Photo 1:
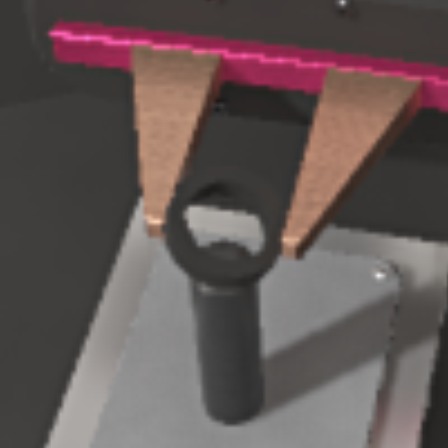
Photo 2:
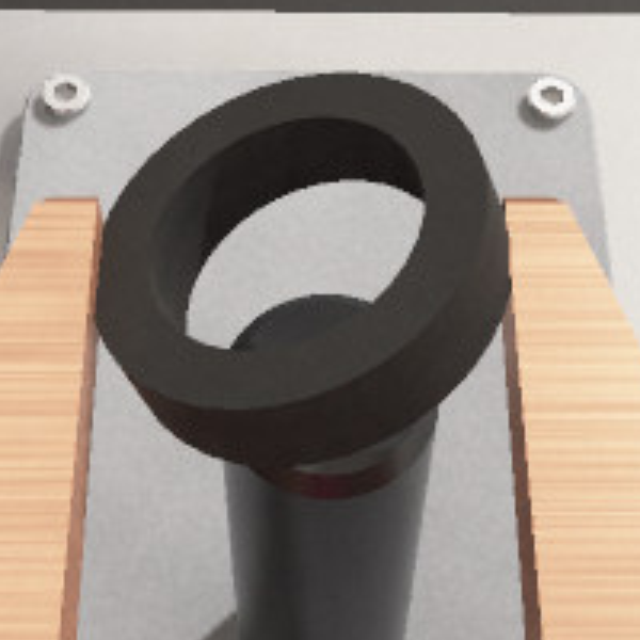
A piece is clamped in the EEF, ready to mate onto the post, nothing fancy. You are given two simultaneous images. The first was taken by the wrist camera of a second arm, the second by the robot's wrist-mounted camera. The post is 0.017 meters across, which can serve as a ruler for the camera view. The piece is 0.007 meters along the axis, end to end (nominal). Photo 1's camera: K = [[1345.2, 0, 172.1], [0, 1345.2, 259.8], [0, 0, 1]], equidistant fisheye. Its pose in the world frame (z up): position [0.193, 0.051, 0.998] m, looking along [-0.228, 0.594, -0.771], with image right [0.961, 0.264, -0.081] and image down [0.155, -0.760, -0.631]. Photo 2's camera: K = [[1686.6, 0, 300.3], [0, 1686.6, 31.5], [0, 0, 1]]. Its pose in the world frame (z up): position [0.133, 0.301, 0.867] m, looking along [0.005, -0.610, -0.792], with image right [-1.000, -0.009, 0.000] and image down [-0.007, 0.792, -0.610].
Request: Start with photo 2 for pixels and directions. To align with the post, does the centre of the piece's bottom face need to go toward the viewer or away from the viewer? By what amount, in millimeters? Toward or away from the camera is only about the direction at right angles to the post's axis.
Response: toward, 1.0 mm
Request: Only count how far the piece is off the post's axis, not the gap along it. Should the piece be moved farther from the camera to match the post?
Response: No
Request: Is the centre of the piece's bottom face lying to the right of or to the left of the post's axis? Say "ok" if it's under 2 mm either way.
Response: ok
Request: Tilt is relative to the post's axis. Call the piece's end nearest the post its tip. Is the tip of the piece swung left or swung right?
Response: It's swung right.
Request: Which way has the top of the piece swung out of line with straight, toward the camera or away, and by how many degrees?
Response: Away from the camera, 9.0°
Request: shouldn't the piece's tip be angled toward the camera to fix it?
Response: no
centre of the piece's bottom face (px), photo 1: [222, 233]
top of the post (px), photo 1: [222, 264]
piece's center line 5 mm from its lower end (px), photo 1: [227, 223]
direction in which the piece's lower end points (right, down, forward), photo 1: [-0.20, 0.42, 0.89]
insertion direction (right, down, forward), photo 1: [0.08, 0.63, 0.77]
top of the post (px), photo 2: [328, 385]
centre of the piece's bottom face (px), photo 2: [317, 290]
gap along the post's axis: 12.8 mm
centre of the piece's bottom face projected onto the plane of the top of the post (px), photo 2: [316, 372]
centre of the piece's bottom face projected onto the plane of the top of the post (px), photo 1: [224, 268]
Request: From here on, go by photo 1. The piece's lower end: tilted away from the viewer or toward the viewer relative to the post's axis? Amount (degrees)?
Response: away, 14.8°
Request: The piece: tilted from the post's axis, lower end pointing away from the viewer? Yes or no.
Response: yes
